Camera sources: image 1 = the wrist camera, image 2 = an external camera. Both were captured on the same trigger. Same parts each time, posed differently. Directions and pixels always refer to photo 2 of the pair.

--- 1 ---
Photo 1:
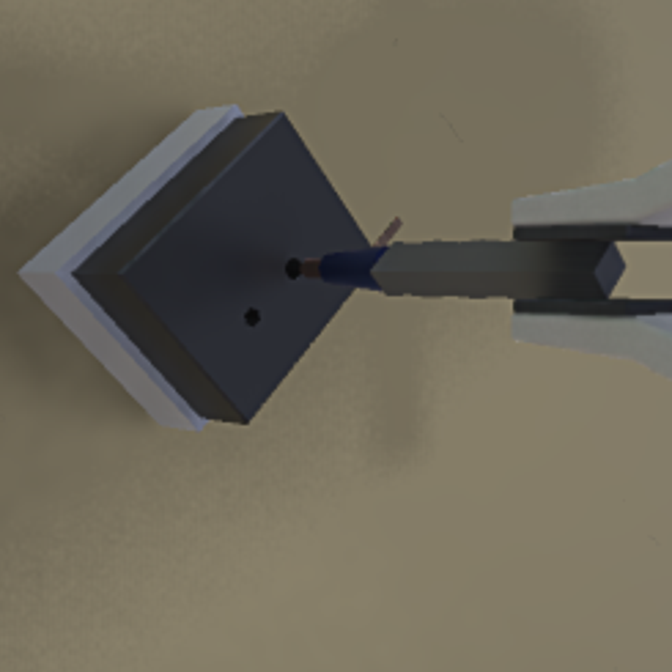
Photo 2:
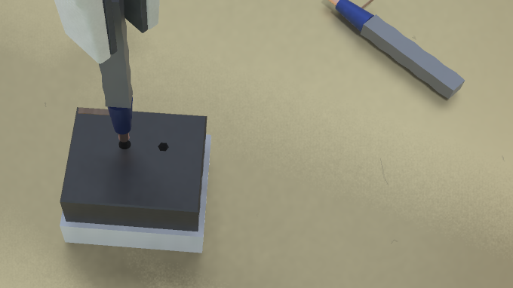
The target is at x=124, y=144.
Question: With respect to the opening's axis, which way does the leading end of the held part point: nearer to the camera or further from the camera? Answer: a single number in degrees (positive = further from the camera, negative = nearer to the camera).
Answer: 0

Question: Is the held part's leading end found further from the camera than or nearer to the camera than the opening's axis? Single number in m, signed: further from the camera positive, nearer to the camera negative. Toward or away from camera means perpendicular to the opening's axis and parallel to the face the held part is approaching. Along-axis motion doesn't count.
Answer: 0.0000
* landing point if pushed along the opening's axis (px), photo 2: x=124, y=144
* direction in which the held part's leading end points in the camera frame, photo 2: [0.01, 0.46, 0.89]

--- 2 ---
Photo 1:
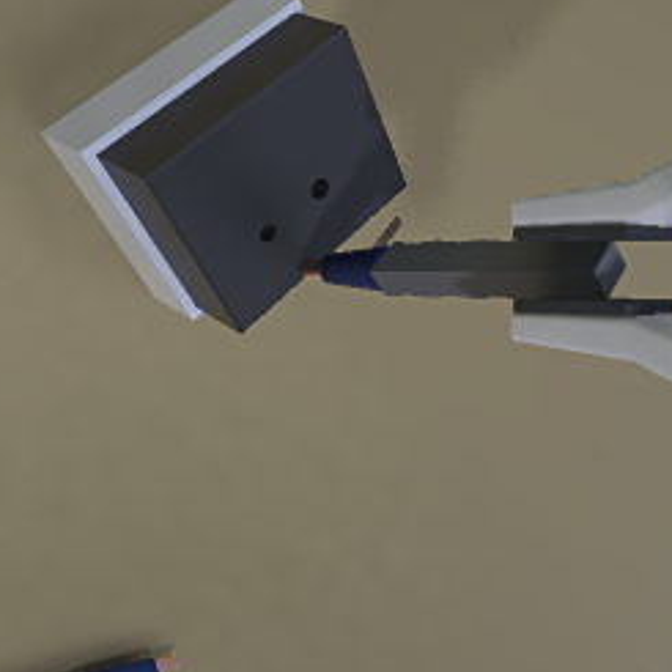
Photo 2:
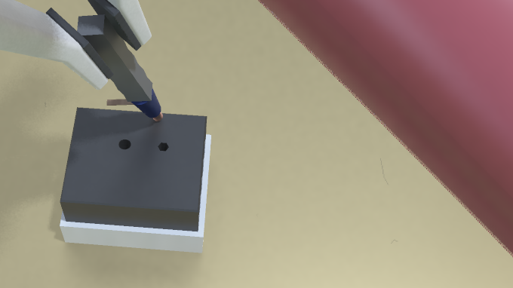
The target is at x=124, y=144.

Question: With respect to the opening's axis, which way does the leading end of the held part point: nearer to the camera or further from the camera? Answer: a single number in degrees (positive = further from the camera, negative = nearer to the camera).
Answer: 12

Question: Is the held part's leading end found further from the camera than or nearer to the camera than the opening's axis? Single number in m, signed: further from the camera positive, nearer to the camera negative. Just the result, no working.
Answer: 0.0093
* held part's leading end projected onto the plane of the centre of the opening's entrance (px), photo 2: x=158, y=118
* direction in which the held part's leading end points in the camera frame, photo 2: [0.24, 0.23, 0.94]
